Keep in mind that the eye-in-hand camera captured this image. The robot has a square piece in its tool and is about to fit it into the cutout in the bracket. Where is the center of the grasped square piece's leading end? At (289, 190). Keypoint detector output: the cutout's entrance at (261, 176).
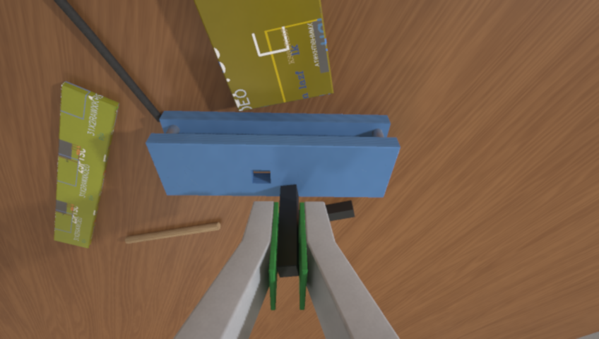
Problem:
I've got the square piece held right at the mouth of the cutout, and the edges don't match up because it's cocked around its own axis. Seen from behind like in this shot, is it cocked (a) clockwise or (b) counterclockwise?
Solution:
b
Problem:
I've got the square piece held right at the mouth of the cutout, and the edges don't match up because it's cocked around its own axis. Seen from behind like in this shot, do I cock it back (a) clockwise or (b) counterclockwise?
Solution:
a
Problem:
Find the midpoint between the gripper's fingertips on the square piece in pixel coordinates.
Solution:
(288, 221)
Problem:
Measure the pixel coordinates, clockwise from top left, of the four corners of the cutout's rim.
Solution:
(250, 169), (270, 170), (270, 183), (252, 183)
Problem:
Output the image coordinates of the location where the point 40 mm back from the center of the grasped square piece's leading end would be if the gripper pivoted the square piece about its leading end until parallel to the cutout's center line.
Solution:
(288, 265)
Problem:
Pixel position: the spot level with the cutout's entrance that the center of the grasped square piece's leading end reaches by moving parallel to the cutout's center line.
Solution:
(289, 189)
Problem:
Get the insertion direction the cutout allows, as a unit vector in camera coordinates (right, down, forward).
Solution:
[-0.02, -0.69, 0.73]
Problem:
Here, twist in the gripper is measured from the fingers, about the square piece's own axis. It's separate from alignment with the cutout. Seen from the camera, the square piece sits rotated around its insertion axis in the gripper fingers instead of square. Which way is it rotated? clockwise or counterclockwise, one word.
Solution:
counterclockwise
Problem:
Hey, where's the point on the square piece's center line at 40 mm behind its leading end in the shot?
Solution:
(288, 262)
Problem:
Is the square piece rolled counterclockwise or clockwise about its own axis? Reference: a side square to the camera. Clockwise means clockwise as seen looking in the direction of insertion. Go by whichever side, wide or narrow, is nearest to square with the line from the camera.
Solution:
Counterclockwise
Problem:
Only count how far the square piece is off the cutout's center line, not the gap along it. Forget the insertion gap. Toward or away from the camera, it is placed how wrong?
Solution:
Too far away from the camera
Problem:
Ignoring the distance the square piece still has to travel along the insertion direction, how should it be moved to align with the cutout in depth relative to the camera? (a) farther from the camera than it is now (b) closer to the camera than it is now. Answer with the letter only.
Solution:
b
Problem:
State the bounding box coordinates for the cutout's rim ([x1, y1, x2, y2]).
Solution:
[250, 169, 270, 183]
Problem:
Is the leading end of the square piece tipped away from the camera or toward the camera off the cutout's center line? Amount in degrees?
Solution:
Away, 3 degrees
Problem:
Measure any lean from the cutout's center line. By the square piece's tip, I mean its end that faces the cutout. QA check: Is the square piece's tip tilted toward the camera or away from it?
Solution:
The tip is tilted 3° away from the camera.
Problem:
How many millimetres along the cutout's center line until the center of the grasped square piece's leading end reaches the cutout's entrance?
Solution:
0.3 mm
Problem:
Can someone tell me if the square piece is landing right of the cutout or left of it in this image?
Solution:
It's landing right of it.
